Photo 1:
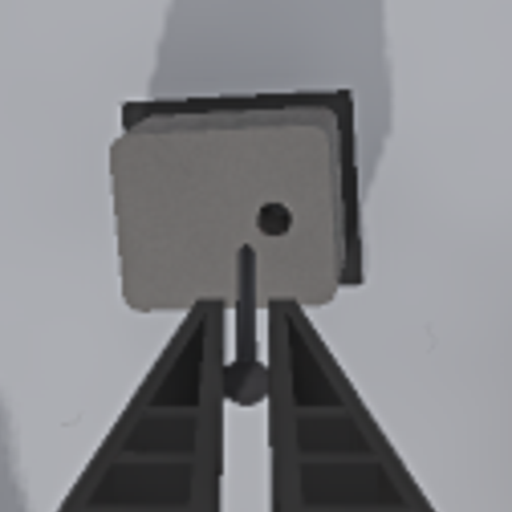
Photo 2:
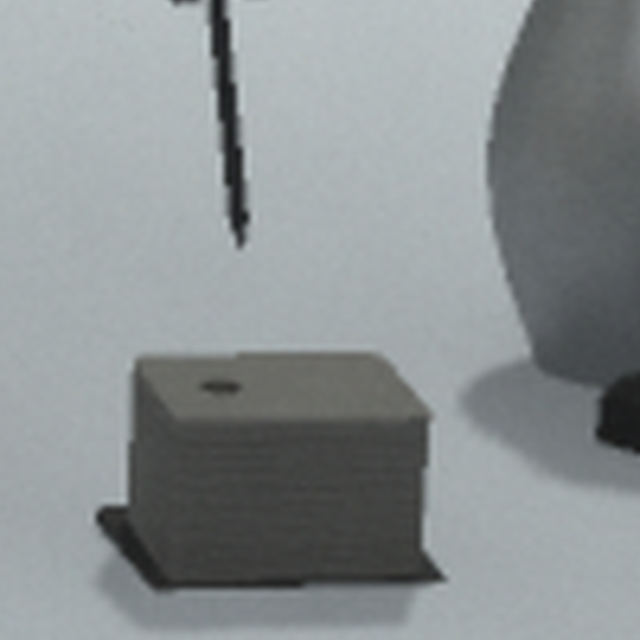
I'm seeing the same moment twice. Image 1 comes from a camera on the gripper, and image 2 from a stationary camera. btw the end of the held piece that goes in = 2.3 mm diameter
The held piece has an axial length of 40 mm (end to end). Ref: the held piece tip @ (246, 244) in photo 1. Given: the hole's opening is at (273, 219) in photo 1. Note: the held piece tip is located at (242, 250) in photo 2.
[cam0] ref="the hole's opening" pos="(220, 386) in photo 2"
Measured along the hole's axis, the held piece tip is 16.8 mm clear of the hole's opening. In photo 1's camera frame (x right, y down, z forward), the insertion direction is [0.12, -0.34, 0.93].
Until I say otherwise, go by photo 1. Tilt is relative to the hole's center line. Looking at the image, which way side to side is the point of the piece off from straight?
Left
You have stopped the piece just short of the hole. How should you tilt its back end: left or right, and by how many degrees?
Left, 8°
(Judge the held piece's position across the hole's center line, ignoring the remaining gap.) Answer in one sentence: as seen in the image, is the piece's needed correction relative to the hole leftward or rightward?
Its needed correction is rightward.
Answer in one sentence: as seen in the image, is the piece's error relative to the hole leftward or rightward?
Its error is leftward.
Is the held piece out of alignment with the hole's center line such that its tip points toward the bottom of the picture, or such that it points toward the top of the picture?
up
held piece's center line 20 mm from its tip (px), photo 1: (246, 306)
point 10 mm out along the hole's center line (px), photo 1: (265, 235)
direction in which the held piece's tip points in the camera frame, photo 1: [-0.01, -0.45, 0.89]
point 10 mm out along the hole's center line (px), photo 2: (225, 304)
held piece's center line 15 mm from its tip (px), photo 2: (229, 123)
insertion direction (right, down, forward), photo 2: [-0.08, 0.92, 0.38]
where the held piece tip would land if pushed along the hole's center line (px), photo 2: (234, 387)
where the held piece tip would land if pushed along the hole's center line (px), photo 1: (262, 217)
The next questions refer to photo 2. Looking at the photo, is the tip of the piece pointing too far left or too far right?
It's pointing too far right.
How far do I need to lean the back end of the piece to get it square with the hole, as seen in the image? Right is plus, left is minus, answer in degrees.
9°
